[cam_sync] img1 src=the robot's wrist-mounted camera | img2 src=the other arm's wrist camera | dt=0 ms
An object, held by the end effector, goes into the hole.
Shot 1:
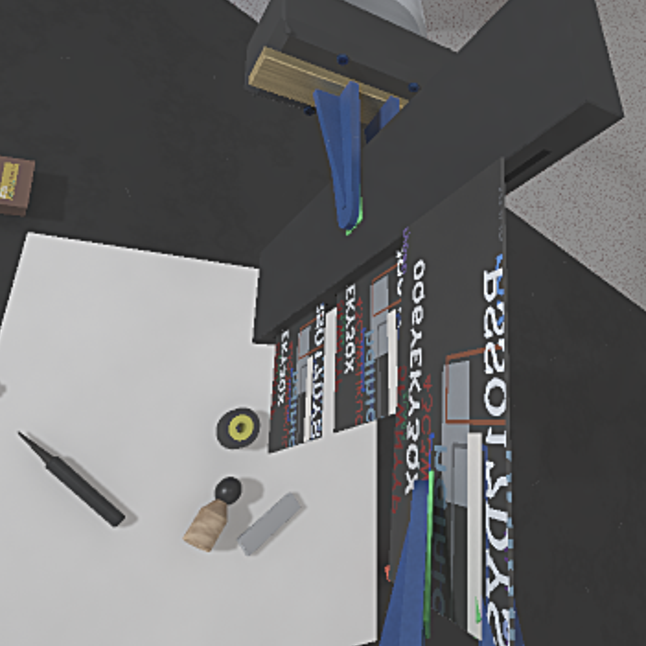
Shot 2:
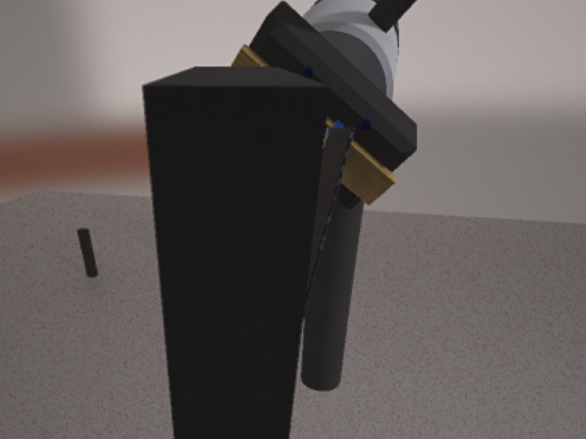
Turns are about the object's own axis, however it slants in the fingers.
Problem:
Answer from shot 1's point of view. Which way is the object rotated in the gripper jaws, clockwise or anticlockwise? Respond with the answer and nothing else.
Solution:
clockwise
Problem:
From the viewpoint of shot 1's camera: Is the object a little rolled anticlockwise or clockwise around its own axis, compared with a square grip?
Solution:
clockwise
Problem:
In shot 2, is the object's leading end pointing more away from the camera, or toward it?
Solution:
toward
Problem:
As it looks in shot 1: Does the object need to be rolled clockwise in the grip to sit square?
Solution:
no
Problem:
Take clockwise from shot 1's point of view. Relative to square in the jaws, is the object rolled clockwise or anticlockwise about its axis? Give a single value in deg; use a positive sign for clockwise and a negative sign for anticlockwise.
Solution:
26
